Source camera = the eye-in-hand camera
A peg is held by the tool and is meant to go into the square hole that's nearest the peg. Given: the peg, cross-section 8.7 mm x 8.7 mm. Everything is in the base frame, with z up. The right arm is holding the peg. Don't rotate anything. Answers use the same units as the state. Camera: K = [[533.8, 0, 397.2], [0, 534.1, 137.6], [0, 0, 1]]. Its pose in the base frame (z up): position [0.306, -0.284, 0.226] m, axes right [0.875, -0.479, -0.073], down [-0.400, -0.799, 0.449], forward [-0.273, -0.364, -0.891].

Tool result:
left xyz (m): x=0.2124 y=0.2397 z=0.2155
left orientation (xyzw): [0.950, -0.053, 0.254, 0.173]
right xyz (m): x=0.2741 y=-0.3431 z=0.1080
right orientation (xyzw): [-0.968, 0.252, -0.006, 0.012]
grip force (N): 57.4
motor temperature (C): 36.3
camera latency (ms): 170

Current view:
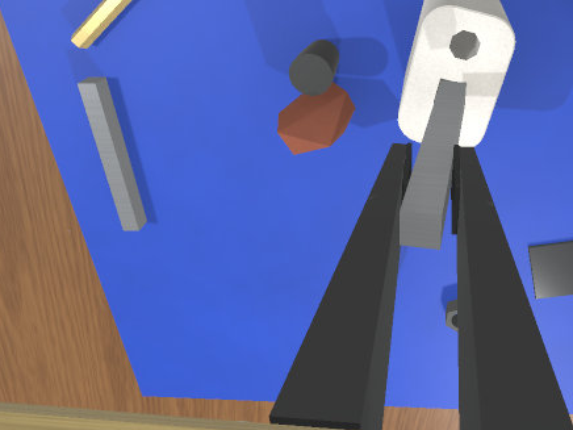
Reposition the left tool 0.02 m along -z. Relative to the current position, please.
x=0.0000 y=0.0000 z=-0.0200
